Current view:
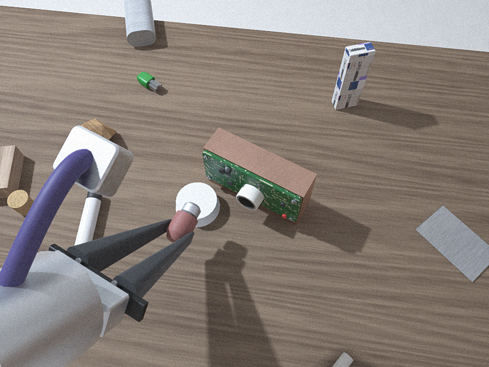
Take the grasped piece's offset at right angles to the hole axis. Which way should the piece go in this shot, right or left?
It should go right.

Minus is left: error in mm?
-44 mm

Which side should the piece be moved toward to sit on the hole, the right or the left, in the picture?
right

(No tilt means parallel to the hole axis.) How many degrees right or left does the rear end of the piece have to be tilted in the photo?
5° left.

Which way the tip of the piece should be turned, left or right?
It should be turned to the right.
